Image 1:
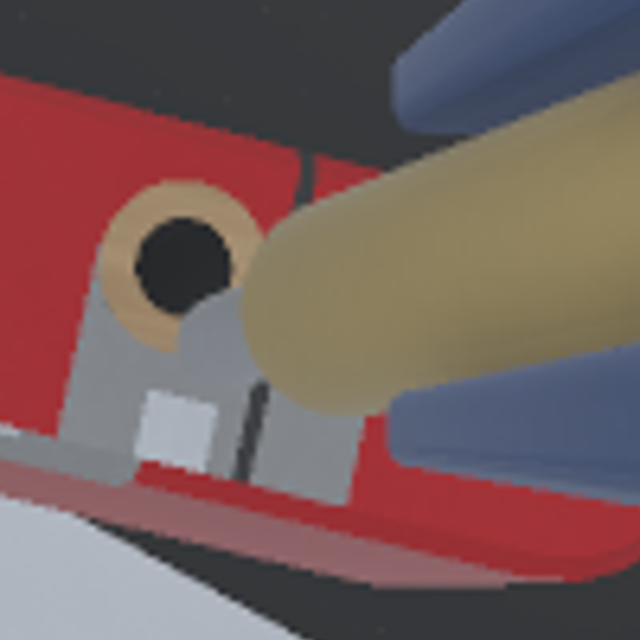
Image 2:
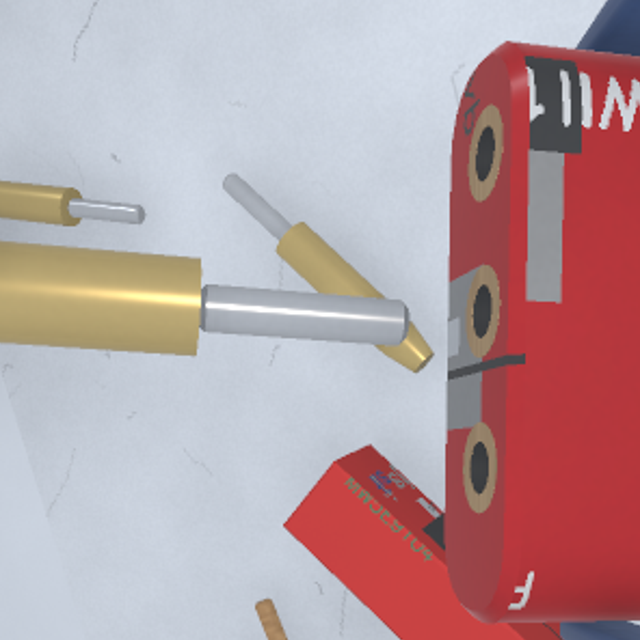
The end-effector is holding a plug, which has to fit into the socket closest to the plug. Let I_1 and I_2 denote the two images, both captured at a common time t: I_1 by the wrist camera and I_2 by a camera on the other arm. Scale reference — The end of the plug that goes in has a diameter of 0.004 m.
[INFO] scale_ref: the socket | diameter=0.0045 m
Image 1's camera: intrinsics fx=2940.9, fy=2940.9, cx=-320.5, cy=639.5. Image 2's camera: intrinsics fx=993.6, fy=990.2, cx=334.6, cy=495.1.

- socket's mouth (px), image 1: [183, 267]
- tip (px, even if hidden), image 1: [219, 342]
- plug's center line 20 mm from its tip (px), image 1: [365, 302]
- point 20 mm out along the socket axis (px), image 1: [336, 205]
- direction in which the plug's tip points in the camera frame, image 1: [-0.08, -0.03, 1.00]
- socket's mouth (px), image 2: [482, 311]
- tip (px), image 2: [405, 323]
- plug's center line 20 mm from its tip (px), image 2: [173, 305]
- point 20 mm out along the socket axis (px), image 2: [248, 299]
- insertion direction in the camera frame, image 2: [0.98, 0.01, 0.22]
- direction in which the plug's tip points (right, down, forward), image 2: [0.98, 0.04, 0.19]
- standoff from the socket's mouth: 5.7 mm
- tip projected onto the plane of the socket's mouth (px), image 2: [466, 326]
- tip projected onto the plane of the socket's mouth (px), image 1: [181, 354]

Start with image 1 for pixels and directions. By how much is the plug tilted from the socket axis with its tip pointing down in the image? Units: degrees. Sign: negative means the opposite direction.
0

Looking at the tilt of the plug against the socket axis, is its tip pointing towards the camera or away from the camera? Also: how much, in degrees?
2 degrees away

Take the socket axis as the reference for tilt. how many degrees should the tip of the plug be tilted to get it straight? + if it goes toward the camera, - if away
+2°

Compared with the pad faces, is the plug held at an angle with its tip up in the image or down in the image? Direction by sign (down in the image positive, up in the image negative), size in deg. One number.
-1

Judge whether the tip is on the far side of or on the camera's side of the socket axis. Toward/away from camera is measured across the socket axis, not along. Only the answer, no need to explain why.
camera's side

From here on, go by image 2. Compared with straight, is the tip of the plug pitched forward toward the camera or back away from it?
The tip is pitched forward toward the camera.

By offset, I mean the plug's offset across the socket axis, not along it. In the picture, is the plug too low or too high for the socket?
It's too low in the picture.

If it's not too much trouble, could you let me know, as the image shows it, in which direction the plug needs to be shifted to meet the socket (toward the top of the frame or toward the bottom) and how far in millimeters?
Toward the top of the frame, 1.4 mm
